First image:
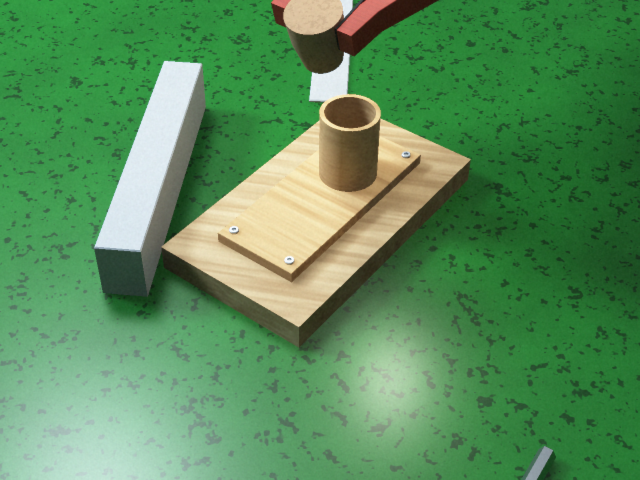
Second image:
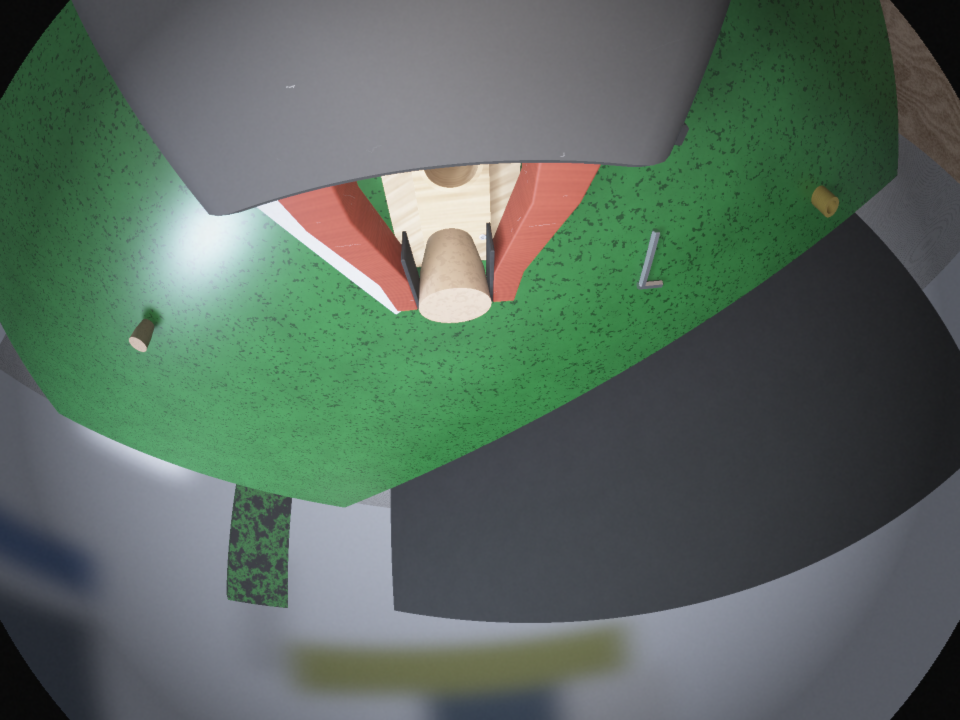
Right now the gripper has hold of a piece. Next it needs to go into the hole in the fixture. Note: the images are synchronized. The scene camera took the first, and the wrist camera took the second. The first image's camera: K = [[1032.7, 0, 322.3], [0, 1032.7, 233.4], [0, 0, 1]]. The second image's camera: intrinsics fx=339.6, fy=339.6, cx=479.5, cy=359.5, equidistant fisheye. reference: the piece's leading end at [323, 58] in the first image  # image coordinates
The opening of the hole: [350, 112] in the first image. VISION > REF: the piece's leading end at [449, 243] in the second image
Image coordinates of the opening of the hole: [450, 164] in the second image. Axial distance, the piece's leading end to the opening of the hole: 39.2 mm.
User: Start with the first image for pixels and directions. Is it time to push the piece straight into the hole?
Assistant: No. Swing the piece's rear end 9° to the right and 14° away from the viewer, pivoting on its leading end. Move the piece 13 mm to the right and 13 mm away from the viewer. Then slide it straight in.
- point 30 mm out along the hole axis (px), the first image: [352, 59]
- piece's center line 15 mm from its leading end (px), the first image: [318, 34]
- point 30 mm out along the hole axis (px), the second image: [452, 191]
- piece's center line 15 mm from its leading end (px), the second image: [452, 274]
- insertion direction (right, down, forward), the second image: [-0.09, -0.81, 0.58]
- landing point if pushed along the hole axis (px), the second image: [447, 198]
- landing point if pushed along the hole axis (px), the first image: [322, 128]
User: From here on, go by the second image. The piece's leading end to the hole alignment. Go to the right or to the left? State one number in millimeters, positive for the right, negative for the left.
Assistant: +2
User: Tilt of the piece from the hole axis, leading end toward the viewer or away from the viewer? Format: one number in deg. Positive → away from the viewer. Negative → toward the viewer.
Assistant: -17
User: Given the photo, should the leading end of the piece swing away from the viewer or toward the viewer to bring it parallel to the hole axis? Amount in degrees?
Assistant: 17° away
